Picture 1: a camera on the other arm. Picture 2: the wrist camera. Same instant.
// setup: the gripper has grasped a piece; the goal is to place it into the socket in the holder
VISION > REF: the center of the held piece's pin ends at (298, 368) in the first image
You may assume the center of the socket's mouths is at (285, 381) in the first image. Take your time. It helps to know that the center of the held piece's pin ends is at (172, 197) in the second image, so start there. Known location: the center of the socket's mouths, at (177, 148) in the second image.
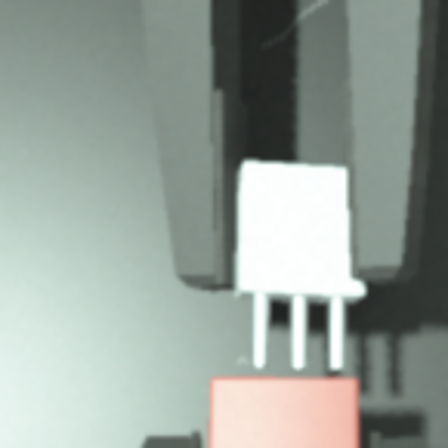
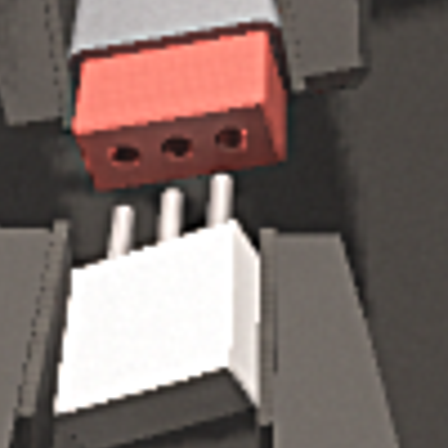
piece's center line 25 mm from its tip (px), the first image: (300, 184)
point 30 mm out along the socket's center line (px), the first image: (288, 156)
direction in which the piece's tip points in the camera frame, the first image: [0.01, 0.91, -0.42]
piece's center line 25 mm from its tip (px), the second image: (156, 394)
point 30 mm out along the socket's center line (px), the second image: (159, 384)
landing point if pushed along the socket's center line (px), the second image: (173, 182)
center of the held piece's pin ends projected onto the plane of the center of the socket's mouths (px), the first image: (298, 385)
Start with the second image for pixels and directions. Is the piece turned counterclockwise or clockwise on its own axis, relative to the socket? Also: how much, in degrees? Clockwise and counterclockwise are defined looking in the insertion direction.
counterclockwise, 12 deg
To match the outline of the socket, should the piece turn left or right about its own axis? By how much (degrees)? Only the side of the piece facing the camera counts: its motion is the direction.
right, 12 deg
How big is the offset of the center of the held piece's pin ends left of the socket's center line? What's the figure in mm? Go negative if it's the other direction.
0.1
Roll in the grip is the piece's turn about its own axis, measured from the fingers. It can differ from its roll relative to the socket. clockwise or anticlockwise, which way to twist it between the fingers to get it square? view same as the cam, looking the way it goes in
clockwise
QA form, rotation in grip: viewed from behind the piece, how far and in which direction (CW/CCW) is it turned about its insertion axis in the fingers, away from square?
26° CCW
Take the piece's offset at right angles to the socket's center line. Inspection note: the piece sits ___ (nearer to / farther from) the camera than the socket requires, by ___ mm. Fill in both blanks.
Farther from, 4.3 mm
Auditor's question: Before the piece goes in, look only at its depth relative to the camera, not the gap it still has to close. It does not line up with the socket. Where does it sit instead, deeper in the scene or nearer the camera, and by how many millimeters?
Deeper in the scene, 4.3 mm
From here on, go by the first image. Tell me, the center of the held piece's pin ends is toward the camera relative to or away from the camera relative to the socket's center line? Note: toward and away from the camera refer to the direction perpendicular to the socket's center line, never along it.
away
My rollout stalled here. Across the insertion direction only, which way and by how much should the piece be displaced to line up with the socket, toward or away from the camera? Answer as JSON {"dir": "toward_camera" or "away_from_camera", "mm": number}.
{"dir": "toward_camera", "mm": 3.9}
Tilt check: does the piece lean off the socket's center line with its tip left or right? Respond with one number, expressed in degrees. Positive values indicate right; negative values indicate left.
0
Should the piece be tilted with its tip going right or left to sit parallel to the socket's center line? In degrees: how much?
0 deg
